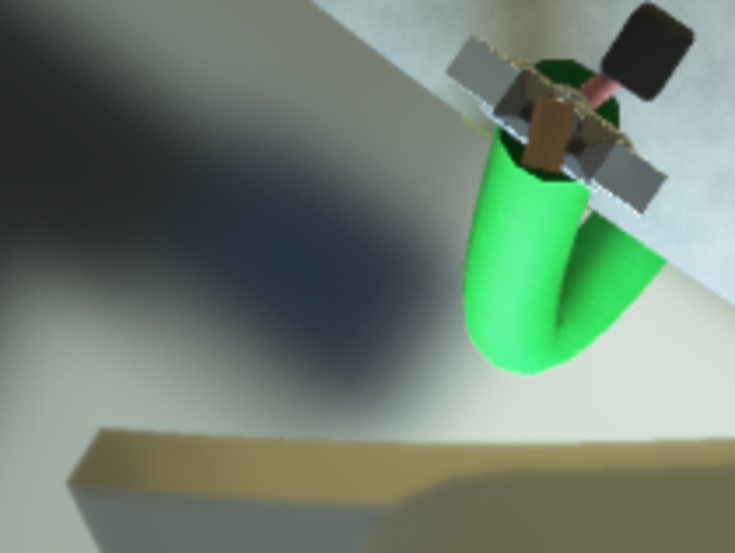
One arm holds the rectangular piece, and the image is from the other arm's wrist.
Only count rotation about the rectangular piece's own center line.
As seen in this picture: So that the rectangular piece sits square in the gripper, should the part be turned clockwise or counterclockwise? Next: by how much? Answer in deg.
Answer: 23° clockwise
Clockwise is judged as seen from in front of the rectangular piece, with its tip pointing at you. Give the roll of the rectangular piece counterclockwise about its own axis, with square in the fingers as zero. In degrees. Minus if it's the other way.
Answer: +23
